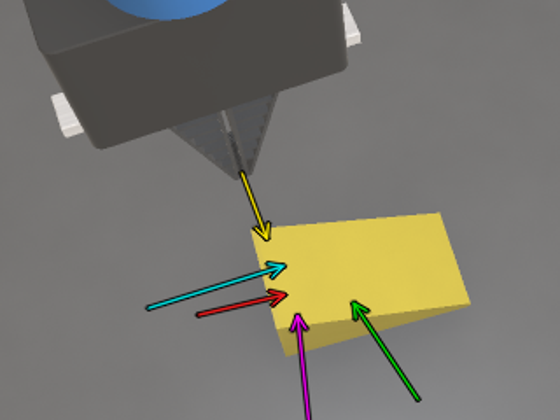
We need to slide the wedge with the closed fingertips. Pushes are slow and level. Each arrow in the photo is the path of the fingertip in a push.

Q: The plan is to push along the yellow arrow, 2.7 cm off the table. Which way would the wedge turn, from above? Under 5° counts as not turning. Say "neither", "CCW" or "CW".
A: CCW

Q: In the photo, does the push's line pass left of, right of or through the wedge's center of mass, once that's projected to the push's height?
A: Left of it

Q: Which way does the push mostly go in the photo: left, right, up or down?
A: down

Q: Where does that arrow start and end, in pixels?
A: From [241, 172] to [266, 238]
